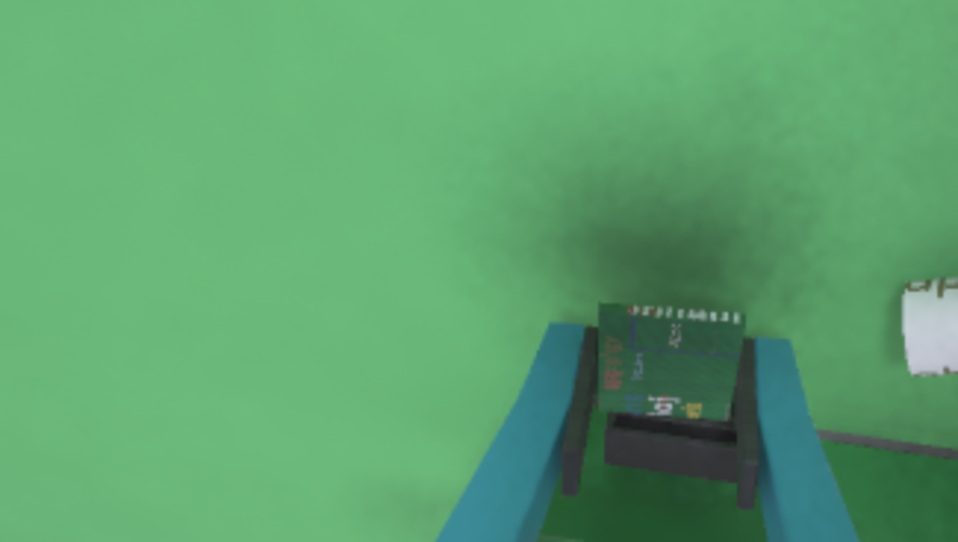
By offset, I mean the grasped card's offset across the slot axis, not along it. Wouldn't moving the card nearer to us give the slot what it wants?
No
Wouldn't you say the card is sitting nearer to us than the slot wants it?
Yes
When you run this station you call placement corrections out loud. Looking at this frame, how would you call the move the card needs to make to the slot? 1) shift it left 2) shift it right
2
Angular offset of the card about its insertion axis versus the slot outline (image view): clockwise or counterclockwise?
counterclockwise
